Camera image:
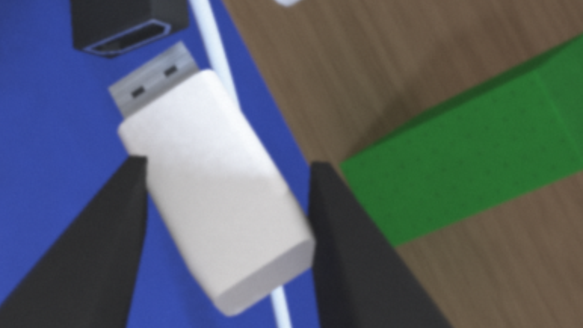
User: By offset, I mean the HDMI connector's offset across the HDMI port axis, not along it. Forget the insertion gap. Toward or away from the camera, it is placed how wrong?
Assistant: Too far away from the camera
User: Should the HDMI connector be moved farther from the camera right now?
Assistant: No
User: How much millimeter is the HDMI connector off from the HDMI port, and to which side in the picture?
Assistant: 2.6 mm to the right
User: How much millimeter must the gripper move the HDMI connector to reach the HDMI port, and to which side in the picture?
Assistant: 2.6 mm to the left
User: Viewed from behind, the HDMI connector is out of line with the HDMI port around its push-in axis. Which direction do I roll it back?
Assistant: Counterclockwise
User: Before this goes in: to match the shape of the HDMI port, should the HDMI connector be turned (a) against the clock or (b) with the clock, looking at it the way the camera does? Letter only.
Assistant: a
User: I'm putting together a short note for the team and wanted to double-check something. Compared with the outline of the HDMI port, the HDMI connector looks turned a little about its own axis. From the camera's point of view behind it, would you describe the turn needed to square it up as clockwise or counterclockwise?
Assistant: Counterclockwise
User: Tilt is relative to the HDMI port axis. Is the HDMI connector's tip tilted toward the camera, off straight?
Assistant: No.
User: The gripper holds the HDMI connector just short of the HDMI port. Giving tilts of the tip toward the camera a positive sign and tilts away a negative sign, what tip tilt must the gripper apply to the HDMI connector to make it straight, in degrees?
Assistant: +23°
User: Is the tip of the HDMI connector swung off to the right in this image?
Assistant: No.
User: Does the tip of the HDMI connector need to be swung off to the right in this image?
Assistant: Yes.
